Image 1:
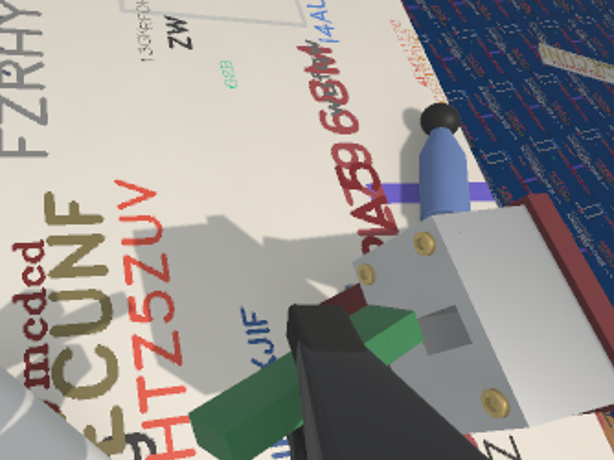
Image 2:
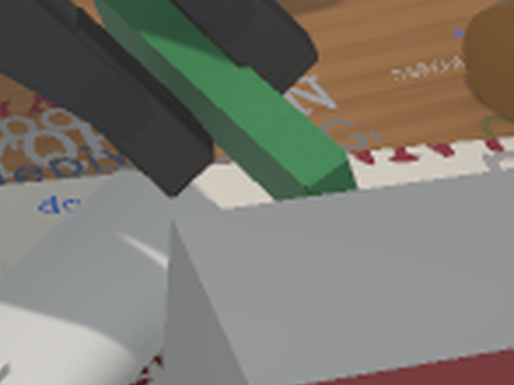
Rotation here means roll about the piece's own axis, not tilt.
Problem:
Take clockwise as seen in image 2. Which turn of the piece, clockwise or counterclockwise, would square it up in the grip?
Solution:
Counterclockwise
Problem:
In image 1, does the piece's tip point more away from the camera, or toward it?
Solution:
Away
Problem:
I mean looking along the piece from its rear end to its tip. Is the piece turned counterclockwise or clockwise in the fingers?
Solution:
Counterclockwise
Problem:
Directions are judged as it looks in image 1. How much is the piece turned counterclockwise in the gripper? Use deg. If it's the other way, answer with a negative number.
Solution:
+22
